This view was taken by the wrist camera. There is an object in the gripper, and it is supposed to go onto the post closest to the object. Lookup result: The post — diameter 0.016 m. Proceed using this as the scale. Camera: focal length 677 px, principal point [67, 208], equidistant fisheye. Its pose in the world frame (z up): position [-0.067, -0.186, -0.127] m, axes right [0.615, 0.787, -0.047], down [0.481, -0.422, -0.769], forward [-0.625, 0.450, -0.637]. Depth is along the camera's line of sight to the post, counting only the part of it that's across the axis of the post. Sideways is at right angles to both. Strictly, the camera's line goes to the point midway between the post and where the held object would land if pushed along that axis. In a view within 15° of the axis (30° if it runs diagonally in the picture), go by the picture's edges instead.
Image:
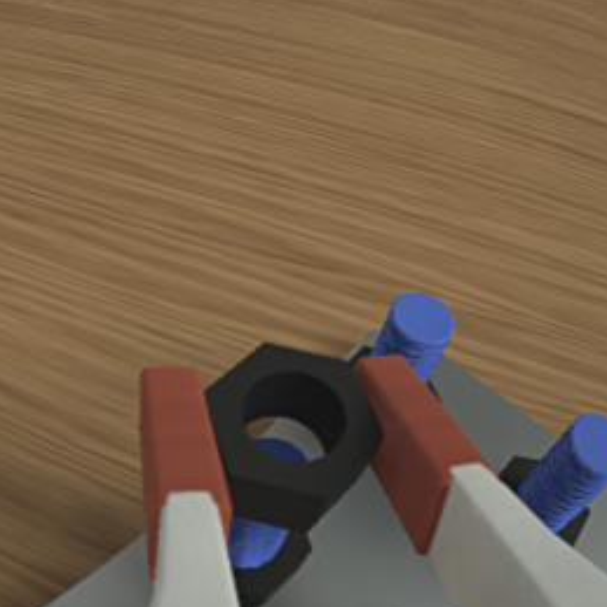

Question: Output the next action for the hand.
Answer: It's lined up and straight, so slide it straight on.

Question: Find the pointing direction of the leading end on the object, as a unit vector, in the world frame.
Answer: [0.00, 0.00, -1.00]

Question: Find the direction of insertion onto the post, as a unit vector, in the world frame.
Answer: [0.00, 0.00, -1.00]
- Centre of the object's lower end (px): [277, 457]
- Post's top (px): [271, 472]
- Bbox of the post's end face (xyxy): [230, 438, 310, 509]
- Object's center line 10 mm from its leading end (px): [290, 426]
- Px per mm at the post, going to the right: 5.6
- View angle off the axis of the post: 30 degrees
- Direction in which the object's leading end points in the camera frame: [0.05, 0.77, 0.64]
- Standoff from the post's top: 5.6 mm
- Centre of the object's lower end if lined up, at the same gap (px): [277, 457]
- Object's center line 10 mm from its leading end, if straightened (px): [290, 426]
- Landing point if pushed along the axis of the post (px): [271, 473]
